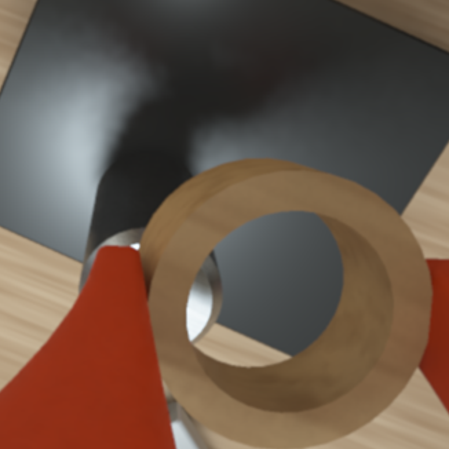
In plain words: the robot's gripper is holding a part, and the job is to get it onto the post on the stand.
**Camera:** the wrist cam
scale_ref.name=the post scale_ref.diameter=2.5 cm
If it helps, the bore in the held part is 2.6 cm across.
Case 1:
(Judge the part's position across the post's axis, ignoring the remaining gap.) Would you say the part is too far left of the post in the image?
No
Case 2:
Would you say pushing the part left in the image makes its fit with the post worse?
No
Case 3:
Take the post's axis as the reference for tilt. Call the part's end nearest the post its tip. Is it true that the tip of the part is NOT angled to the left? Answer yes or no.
no
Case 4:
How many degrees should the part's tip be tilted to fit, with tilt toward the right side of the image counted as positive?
10°
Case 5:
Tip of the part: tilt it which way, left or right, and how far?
10° to the right
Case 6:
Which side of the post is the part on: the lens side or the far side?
the lens side
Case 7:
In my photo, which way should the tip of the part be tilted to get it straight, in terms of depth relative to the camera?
Toward the camera
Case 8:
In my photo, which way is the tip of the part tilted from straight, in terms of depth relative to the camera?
Away from the camera
